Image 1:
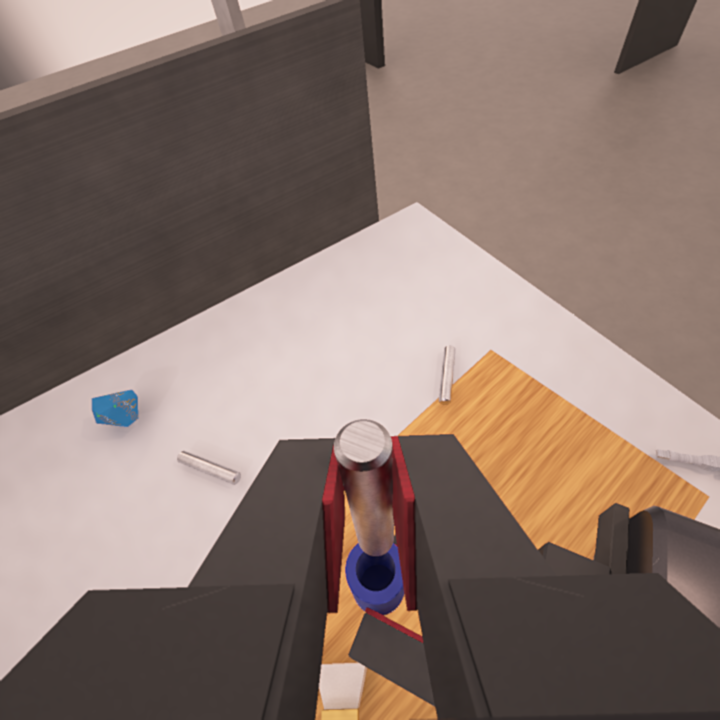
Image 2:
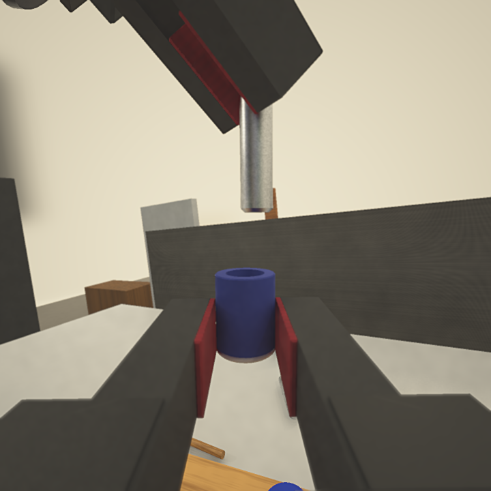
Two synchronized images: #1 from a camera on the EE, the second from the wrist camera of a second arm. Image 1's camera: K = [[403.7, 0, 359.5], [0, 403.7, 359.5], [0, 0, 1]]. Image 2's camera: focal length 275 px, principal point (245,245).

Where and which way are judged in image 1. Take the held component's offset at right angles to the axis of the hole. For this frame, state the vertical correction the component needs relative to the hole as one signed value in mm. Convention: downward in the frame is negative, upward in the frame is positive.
-4.4 mm
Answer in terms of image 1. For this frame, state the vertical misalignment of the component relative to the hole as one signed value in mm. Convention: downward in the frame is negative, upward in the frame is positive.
+4.4 mm
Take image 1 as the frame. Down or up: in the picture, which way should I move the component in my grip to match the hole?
down
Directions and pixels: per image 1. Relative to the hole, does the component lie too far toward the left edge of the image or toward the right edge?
It lies too far toward the right edge.
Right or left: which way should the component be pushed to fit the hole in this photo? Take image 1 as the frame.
It should be pushed to the left.
